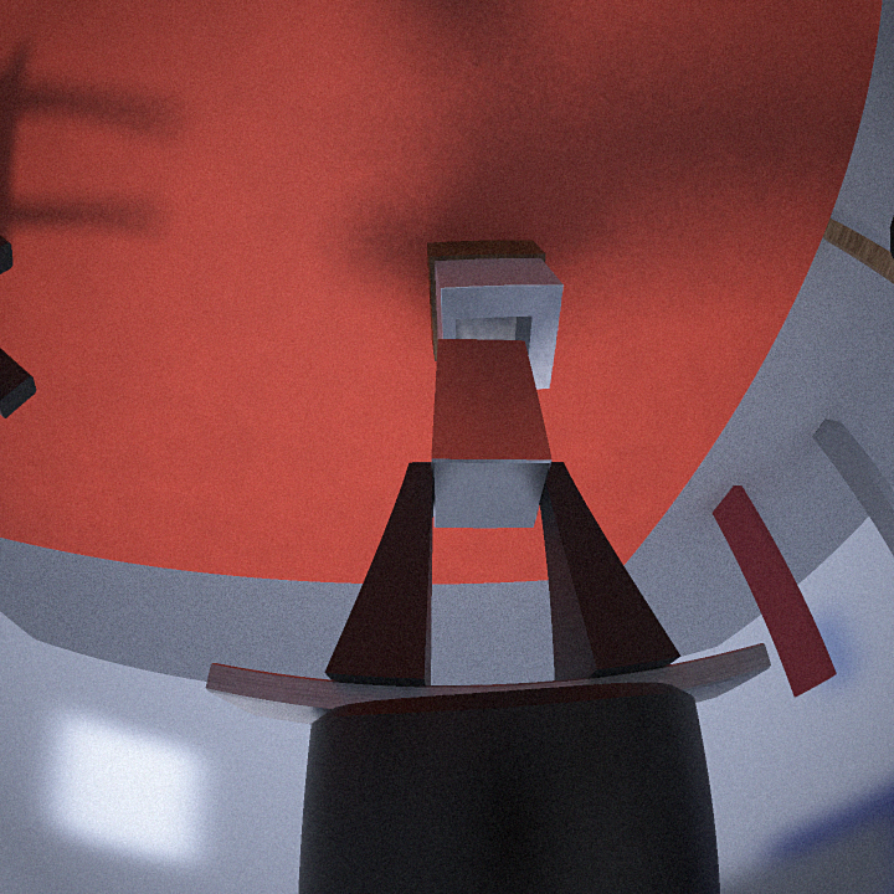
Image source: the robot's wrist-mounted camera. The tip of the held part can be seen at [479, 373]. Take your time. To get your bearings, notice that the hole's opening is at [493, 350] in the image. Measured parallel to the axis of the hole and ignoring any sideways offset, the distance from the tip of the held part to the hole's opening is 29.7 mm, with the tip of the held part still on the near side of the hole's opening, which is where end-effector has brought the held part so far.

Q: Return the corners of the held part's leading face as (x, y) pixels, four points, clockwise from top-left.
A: [439, 339], [522, 341], [514, 404], [440, 403]
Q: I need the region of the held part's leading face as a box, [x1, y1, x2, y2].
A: [439, 339, 522, 404]
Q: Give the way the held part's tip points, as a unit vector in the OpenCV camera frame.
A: [0.01, -0.72, 0.70]
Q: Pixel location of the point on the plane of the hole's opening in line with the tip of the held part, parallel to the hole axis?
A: [468, 332]
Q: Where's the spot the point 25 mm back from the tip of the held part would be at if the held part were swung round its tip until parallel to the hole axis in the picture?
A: [491, 419]
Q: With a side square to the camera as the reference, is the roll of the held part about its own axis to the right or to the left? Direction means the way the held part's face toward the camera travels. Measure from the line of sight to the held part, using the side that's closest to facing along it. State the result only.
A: right
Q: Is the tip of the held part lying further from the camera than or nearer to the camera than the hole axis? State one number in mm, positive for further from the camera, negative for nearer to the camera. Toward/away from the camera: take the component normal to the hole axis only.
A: -11.7
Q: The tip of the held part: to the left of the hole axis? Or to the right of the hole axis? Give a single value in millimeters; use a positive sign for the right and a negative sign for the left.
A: -7.6
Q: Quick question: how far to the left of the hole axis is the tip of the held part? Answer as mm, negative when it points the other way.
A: 7.6
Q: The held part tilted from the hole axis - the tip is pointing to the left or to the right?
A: right
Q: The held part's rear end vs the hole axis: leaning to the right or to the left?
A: left
